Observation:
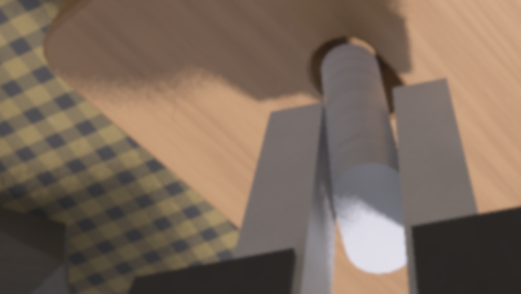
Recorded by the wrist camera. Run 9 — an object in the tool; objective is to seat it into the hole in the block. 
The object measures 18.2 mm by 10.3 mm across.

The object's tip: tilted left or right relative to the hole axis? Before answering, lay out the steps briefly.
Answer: Tip at (354, 88)
30 mm back along its center line: (370, 183)
If it were straight, that would be at (359, 206)
The difference has a component of 11.3 px right
At about 6.72 px/mm, that's 11.3 / 6.72 = 1.7 mm
Its back end leans asin(1.7 / 30) = 3° that way, so its tip points left
Final answer: Left
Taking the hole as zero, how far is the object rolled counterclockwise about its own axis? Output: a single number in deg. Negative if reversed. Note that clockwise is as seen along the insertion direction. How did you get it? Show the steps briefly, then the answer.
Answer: Across its tip, its midline runs from (327, 95) to (381, 82)
Matched to the hole, that would run from (332, 105) to (376, 72)
So it's rolled about 27° clockwise
Final answer: -27
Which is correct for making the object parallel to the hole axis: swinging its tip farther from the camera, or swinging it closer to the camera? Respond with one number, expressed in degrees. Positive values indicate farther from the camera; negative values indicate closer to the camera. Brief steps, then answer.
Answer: If it were straight, the object would be seen about 36° from end-on
It's seen about 28° from end-on
Its back end leans 36 - 28 = 8° closer to the camera, so its tip points farther from the camera
Final answer: -8
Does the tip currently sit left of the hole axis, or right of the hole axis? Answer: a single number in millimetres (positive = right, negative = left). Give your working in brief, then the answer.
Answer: Tip at (354, 88), hole at (358, 82)
Gap along the axis ≈ 3.8 mm
Pushed straight in, it lands at (353, 77)
Its miss has a component of 4.3 px left
Scale that way ≈ 5.35 px/mm
Offset = 4.3 / 5.35 = 0.8 mm
Final answer: -0.8
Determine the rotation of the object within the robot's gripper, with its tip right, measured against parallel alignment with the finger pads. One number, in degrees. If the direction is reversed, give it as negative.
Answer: -4
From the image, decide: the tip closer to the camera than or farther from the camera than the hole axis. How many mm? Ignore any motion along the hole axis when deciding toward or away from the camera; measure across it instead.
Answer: Closer, 1.2 mm
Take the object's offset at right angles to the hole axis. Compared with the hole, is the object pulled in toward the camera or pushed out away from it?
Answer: Pulled in
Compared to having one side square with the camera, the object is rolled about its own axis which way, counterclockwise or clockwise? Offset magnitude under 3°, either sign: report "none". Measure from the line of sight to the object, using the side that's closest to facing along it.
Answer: Counterclockwise
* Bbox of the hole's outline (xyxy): [310, 39, 405, 122]
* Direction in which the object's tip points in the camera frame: [-0.09, -0.31, 0.95]
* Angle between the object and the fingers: 6°
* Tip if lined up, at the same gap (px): (359, 94)
